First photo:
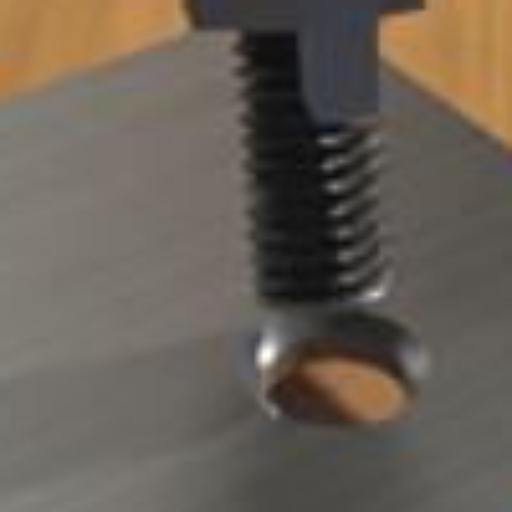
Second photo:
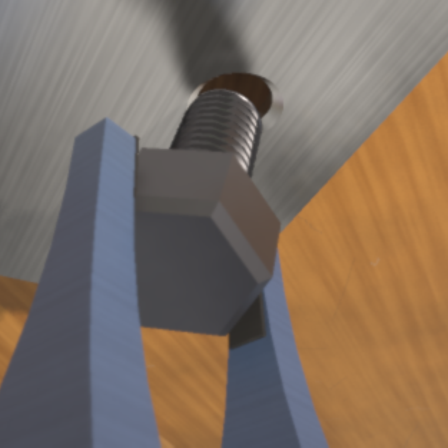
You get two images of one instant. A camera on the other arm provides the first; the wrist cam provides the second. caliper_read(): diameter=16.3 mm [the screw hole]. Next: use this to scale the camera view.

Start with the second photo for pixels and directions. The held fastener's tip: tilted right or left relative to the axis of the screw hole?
Right
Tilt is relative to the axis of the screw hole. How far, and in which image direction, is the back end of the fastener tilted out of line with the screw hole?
12° to the left
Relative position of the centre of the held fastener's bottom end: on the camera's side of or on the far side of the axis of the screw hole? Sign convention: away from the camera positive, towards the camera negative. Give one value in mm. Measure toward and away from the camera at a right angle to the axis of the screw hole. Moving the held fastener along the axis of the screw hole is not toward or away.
-2.9
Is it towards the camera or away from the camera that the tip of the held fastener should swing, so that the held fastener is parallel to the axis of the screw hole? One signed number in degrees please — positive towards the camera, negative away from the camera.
+18
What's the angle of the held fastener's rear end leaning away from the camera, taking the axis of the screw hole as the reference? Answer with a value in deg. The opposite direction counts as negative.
-18
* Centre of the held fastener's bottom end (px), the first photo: (323, 295)
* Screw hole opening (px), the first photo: (335, 365)
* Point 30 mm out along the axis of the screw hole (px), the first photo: (339, 135)
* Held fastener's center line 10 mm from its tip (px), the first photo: (316, 205)
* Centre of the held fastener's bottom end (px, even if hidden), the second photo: (223, 122)
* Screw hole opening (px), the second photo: (235, 108)
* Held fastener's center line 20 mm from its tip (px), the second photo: (204, 177)
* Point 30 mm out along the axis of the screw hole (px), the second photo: (249, 225)
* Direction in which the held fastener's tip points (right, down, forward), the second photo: [0.22, -0.46, 0.86]
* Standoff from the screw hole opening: 6.6 mm
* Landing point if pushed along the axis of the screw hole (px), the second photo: (221, 99)
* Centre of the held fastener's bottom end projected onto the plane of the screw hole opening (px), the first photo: (322, 344)
